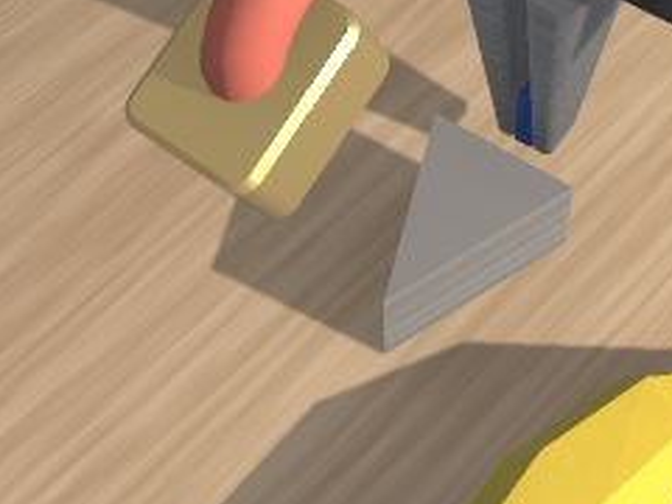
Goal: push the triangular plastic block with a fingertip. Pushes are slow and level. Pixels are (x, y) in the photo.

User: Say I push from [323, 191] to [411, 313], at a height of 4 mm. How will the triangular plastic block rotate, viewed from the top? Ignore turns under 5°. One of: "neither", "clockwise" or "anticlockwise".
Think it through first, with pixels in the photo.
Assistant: In the photo, it goes mostly down.
The center of mass is at [463, 226]. Projected to the push's height, it's at [462, 243].
The push's line passes left of the center of mass.
Pushing down, left of the center of mass, turns it counterclockwise.
Answer: anticlockwise
